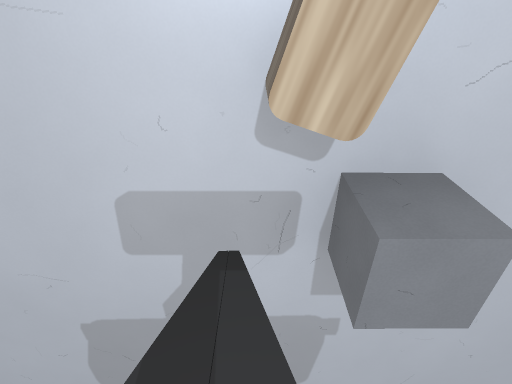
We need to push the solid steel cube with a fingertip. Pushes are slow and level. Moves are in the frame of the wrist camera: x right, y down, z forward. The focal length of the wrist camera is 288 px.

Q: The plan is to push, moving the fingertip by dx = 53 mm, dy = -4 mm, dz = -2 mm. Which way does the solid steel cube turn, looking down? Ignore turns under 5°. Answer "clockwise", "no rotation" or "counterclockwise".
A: no rotation

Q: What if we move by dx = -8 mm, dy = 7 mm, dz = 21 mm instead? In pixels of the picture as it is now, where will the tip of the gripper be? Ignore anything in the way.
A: (217, 269)

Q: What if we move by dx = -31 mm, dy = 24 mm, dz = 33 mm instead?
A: (171, 297)

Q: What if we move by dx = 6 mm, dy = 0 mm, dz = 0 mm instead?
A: (248, 265)

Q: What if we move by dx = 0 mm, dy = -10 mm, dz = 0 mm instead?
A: (230, 235)

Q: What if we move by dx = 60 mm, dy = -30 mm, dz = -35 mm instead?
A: (475, 174)
